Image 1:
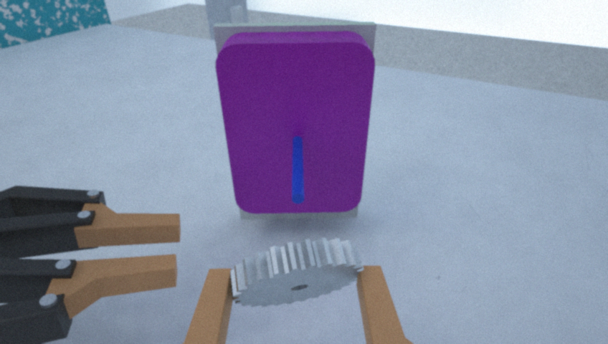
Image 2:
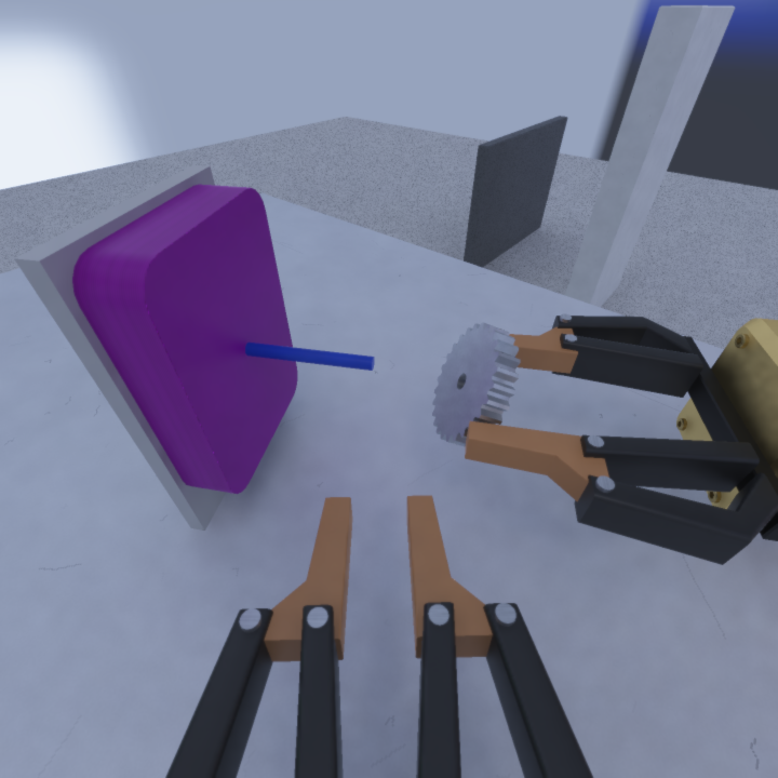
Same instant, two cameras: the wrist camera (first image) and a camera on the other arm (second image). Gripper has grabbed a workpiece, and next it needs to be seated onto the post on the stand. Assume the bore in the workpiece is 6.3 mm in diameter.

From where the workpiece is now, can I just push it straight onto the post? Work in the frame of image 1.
Not yet. Tilt the workpiece's tail end 11.0° left and 23.9° closer to the camera, pivoting on its leading end. Move the workpiece 1.2 mm right and 2.5 mm closer to the camera. Then slide it straight on.
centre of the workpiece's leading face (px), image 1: [295, 264]
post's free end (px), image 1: [298, 198]
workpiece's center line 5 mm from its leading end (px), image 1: [297, 278]
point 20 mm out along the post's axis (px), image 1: [298, 232]
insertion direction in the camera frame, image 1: [-0.02, -0.57, 0.82]
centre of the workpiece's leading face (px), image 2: [461, 381]
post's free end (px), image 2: [373, 363]
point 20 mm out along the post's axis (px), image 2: [425, 369]
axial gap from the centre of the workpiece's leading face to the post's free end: 33.6 mm
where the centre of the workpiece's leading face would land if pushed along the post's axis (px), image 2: [372, 370]
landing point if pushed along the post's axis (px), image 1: [295, 203]
